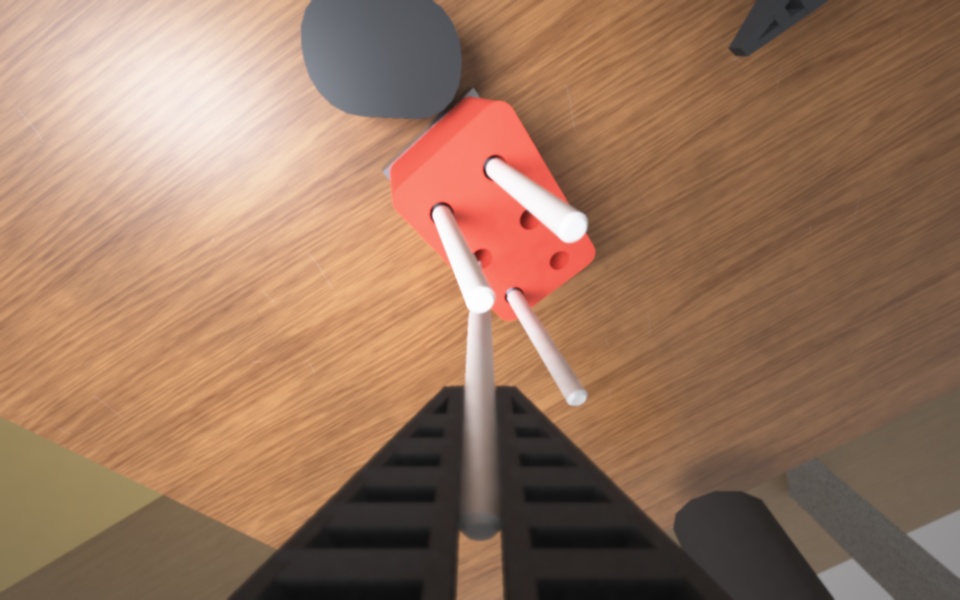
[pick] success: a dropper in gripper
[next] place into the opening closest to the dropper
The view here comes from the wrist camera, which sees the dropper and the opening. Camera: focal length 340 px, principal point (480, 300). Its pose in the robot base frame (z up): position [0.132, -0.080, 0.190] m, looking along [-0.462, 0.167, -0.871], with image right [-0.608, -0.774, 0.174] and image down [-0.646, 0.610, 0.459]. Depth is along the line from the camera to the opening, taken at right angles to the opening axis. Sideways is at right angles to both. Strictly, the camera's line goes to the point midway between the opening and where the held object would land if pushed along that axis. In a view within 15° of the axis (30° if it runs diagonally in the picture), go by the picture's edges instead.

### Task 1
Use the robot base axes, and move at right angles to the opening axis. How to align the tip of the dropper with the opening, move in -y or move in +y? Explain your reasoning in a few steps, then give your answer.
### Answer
Move right ≈ 1.2 mm, along [-0.19, -0.98, -0.02]
Move away from the camera ≈ -0.7 mm, along [-0.98, 0.19, -0.10]
y: 1.2 × -0.98 + -0.7 × 0.19 = -1.3 mm
So: -y

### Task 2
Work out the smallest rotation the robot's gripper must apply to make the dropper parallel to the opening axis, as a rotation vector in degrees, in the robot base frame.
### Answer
[9, -11, 1]

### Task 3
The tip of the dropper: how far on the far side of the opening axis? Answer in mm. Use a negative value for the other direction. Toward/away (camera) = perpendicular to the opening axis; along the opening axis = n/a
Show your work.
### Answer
Tip at (480, 262), opening at (481, 258)
Gap along the axis ≈ 0.6 mm
Pushed straight in, it lands at (479, 261)
Its miss has a component of 1.4 px away from the camera
Scale that way ≈ 2.05 px/mm
Offset = 1.4 / 2.05 = 0.7 mm
So: 0.7

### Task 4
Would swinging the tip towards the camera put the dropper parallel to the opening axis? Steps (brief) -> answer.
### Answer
Tip at (480, 262)
50 mm back along its center line: (480, 327)
If it were straight, that would be at (518, 333)
The difference has a component of 20.5 px towards the camera
At about 2.51 px/mm, that's 20.5 / 2.51 = 8.2 mm
Its rear end leans asin(8.2 / 50) = 9° that way, so its tip points away from the camera
So: yes

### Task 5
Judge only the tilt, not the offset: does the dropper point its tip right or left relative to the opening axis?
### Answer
right

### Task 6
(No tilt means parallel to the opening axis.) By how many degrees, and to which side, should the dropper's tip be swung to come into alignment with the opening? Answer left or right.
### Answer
11 degrees, left

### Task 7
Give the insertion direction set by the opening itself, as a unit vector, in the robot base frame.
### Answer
[0.11, 0.00, -0.99]

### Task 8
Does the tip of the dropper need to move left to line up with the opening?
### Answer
no

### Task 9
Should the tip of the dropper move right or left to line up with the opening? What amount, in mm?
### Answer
right, 1.2 mm
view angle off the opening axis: 29°
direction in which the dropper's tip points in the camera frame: [0.00, -0.48, 0.87]
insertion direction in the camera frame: [-0.24, -0.53, 0.82]
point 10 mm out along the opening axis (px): (487, 269)
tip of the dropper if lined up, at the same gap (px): (481, 259)
